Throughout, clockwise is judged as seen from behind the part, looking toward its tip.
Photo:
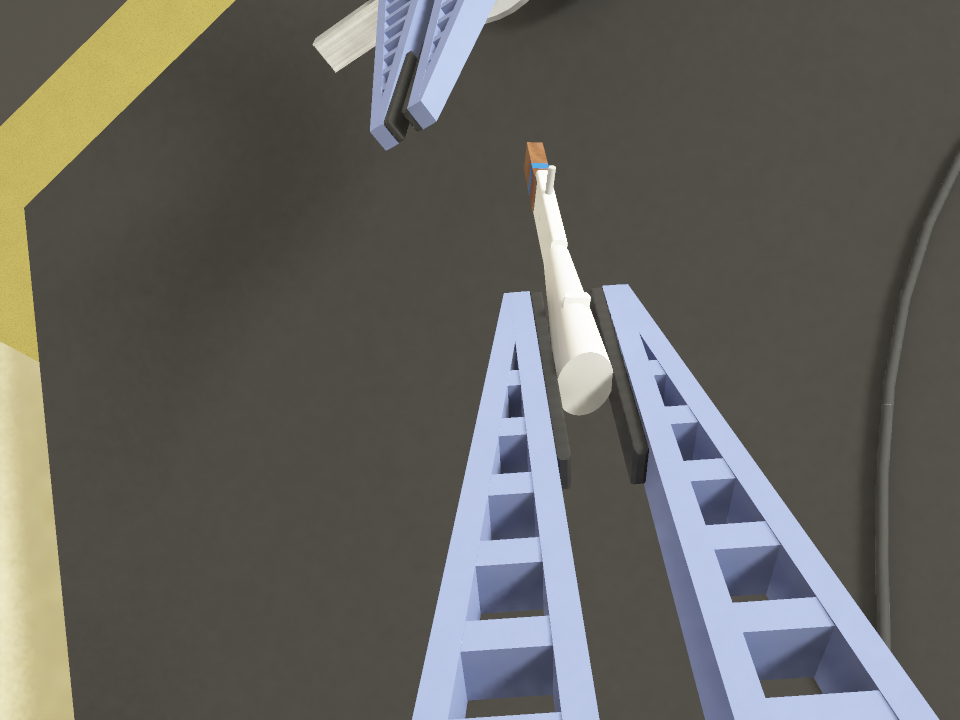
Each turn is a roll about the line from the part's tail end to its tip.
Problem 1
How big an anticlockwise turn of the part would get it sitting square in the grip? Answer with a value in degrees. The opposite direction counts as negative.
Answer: 7
